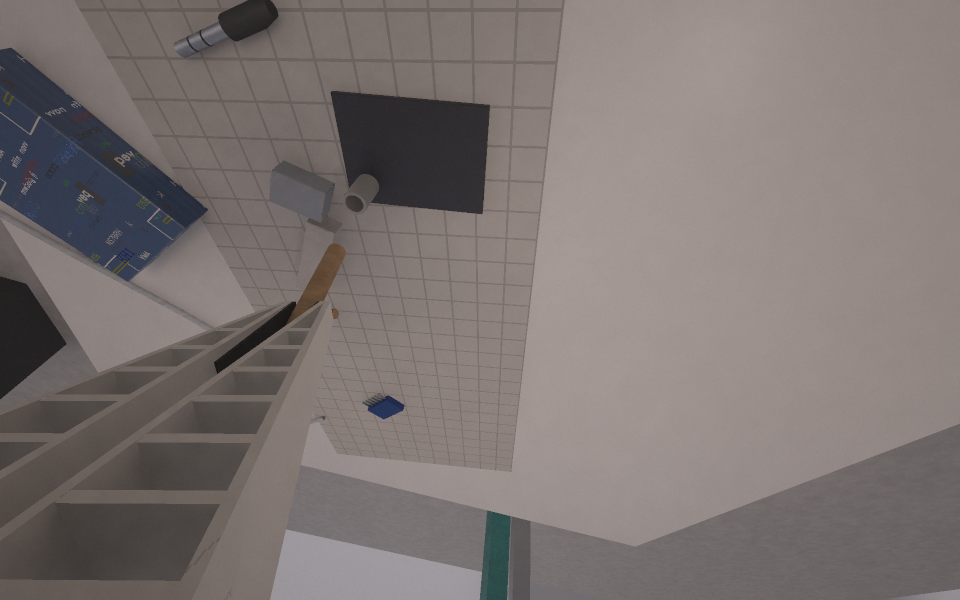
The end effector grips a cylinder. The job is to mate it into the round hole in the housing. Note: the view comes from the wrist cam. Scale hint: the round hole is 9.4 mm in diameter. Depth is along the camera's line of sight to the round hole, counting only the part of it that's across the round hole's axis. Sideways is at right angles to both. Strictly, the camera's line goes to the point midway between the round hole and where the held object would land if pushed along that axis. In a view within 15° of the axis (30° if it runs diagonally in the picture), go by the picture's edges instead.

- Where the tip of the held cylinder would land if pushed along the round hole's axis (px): [367, 204]
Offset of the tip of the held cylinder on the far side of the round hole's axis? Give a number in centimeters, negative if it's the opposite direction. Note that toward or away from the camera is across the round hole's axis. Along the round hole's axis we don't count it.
-0.47
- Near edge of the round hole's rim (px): [358, 197]
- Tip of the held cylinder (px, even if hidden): [337, 250]
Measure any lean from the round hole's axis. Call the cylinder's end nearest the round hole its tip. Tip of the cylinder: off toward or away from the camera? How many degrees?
Away, 4°
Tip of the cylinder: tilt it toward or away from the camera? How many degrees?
Toward, 4°
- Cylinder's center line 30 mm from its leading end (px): [313, 296]
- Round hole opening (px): [354, 203]
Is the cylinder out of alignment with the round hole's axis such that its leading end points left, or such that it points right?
Left
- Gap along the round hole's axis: 4.07 cm
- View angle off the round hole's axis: 37 degrees
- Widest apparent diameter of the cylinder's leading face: 17 px
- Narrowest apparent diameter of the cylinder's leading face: 12 px
